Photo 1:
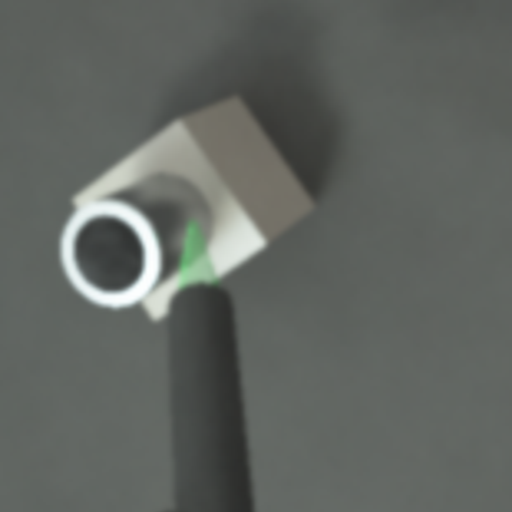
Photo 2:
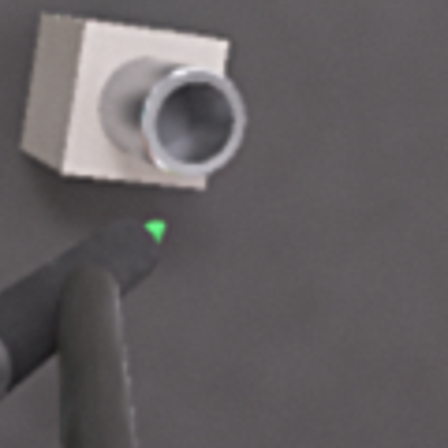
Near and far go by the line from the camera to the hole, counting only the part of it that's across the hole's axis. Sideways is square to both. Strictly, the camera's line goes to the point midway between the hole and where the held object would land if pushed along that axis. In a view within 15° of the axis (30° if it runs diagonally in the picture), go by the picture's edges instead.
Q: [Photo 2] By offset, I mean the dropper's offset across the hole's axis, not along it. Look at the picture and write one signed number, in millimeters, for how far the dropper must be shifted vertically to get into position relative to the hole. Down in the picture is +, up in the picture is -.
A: -14 mm
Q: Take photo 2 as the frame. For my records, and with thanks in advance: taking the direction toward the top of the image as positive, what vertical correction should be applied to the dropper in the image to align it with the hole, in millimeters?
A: +14 mm
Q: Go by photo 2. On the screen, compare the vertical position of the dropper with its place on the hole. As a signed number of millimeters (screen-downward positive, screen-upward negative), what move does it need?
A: -14 mm
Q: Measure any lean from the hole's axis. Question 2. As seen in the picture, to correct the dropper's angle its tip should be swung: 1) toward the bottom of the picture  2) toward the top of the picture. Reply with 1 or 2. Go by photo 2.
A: 1
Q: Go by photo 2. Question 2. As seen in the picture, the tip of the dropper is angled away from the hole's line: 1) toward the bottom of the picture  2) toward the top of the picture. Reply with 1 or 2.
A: 2
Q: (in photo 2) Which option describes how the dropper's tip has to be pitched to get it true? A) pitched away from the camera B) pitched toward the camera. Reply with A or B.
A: B
